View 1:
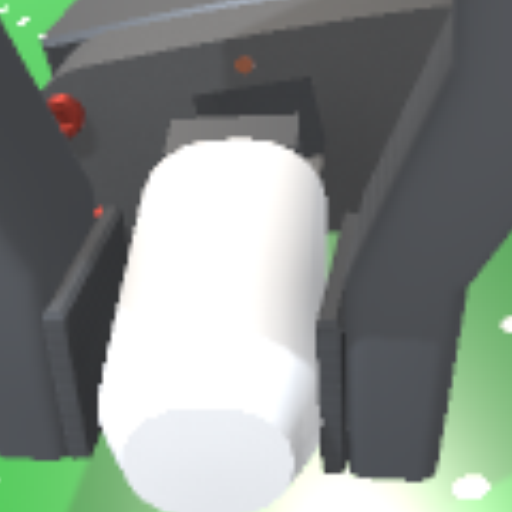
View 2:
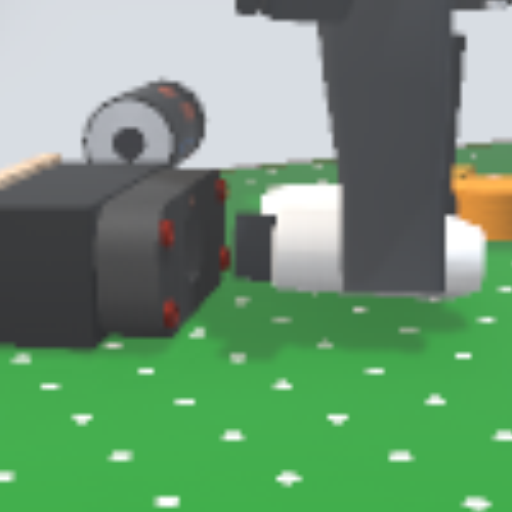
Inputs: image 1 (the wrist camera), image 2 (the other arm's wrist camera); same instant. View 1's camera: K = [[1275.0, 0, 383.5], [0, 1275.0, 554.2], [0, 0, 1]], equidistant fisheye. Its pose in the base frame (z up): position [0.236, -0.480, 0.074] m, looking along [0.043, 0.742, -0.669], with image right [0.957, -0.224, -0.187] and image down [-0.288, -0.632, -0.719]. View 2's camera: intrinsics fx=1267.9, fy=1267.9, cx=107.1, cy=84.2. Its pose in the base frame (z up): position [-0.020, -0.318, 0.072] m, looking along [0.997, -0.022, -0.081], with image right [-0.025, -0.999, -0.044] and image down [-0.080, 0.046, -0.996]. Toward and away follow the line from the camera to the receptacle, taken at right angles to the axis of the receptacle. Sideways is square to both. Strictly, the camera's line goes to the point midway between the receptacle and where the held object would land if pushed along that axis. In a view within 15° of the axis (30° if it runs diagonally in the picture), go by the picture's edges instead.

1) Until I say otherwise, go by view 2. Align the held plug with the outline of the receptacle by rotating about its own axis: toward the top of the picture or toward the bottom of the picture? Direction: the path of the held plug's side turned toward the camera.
Down
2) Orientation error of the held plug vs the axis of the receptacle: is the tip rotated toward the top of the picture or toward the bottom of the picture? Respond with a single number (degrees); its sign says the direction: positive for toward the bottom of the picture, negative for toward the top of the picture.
-2
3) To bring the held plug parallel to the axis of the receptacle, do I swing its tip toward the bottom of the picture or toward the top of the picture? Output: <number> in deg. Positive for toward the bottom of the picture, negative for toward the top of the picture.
2
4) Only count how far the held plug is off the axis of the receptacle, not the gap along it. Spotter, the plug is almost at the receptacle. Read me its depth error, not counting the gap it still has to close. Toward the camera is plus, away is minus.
+1.2 mm
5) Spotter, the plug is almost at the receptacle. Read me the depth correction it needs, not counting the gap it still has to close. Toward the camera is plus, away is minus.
-1.2 mm
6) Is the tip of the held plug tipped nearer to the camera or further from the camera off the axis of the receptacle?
Nearer
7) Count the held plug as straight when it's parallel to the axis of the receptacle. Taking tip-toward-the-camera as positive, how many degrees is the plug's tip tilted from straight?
8 degrees
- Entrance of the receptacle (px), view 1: (264, 139)
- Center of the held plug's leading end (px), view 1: (238, 169)
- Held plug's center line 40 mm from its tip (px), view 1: (214, 395)
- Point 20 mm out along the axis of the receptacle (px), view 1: (230, 221)
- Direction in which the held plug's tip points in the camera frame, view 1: [-0.04, -0.72, 0.69]
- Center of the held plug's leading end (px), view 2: (235, 245)
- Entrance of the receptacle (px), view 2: (193, 247)
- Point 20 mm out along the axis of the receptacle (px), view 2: (288, 249)
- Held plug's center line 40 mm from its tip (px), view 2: (434, 256)
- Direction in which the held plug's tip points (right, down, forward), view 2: [-0.98, -0.04, 0.18]
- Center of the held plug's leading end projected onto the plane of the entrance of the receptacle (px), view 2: (192, 244)
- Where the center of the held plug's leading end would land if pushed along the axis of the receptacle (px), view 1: (254, 133)
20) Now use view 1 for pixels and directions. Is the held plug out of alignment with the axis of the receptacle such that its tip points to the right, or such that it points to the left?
Left
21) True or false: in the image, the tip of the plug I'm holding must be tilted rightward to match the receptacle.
True
